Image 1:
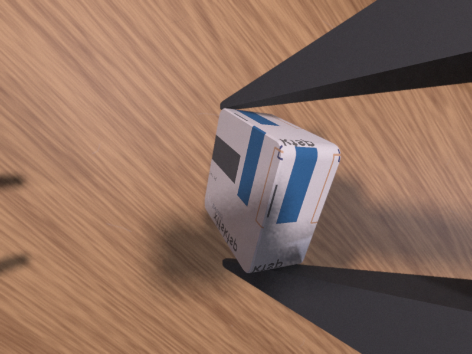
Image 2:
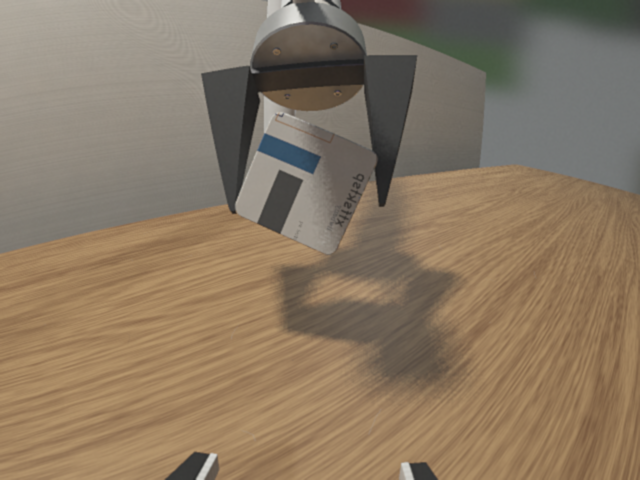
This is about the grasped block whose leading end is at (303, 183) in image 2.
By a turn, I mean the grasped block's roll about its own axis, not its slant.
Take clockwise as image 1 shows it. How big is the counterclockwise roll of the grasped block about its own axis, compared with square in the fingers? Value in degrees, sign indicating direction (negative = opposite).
-26.9
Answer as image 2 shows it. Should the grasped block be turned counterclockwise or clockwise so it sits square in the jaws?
Counterclockwise
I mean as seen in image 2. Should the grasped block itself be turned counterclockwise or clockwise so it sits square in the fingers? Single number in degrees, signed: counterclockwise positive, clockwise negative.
26.9
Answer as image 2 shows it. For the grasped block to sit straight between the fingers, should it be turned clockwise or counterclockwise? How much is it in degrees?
Counterclockwise, 26.9 degrees
